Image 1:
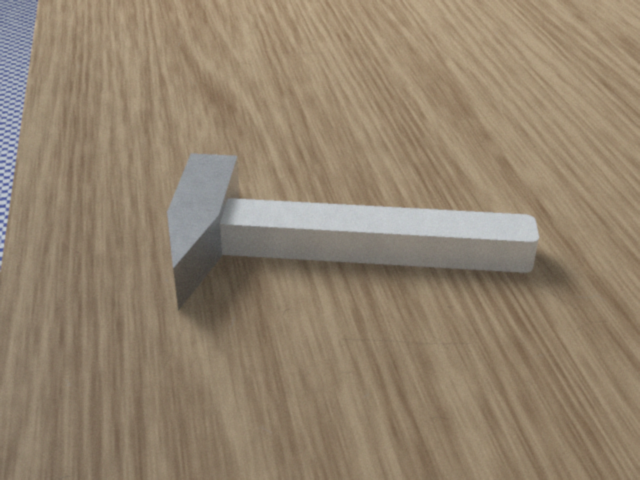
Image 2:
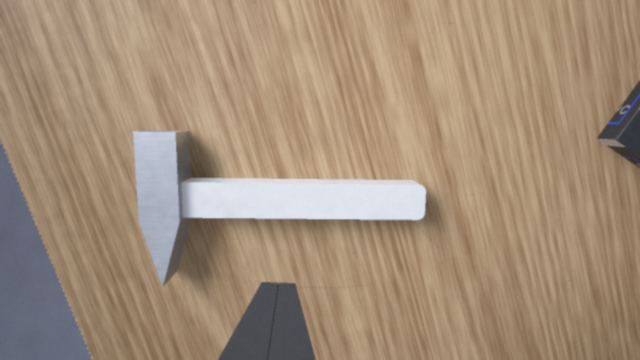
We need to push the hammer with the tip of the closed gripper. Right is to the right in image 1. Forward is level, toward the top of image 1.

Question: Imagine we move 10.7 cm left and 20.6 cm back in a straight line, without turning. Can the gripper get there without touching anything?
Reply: Yes.
